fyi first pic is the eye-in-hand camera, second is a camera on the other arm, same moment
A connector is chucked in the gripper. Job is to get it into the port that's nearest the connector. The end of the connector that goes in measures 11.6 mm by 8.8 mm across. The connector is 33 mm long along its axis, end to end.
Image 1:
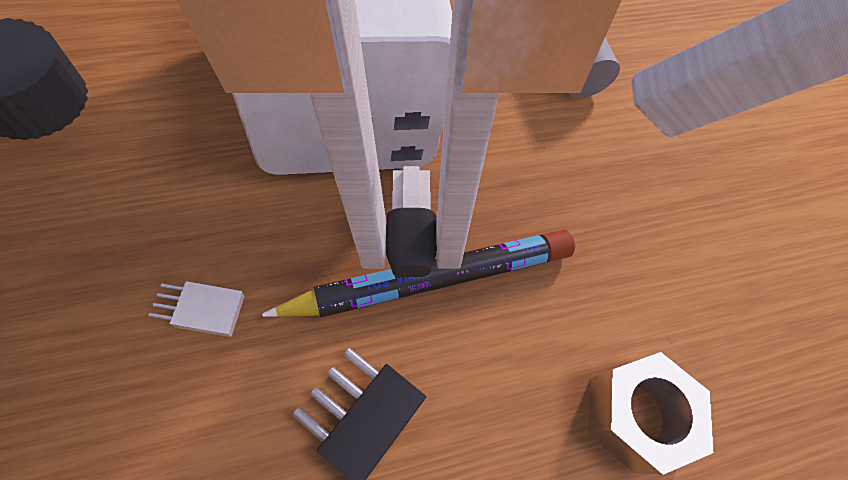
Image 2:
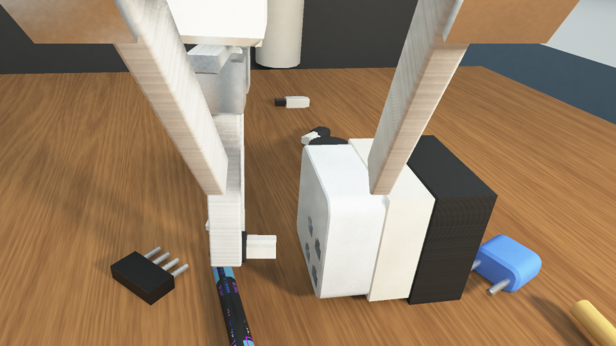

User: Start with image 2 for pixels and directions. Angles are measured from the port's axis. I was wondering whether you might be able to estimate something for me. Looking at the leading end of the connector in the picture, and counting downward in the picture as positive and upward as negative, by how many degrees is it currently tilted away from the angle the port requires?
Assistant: +4°

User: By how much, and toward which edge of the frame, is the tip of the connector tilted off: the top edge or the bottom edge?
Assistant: 4° toward the bottom edge

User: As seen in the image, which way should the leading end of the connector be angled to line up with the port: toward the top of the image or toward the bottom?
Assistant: top

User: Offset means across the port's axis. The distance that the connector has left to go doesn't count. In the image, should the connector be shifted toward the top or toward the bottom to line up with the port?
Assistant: Toward the bottom

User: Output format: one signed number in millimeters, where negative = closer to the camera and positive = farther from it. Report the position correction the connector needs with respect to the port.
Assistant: -1.3

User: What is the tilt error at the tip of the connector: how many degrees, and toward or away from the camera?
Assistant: 6° toward the camera
